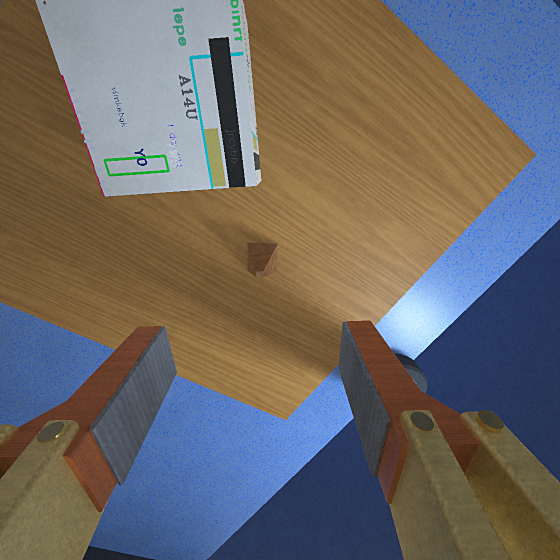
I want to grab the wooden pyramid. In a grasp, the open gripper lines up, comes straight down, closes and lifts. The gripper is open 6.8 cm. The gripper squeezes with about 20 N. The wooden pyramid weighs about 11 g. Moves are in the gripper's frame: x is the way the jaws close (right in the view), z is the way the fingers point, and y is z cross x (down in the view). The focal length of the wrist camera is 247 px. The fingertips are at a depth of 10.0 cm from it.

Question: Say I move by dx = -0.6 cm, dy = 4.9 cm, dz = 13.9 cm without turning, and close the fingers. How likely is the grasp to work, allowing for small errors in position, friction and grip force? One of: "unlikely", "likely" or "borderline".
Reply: unlikely

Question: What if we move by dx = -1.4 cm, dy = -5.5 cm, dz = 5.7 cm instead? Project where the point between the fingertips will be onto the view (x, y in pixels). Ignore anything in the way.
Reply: [230, 192]

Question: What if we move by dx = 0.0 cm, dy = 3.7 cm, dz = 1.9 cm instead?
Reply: [262, 378]

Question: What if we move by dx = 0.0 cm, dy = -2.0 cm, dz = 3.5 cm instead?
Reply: [258, 269]

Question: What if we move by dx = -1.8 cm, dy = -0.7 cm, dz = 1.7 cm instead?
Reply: [218, 311]
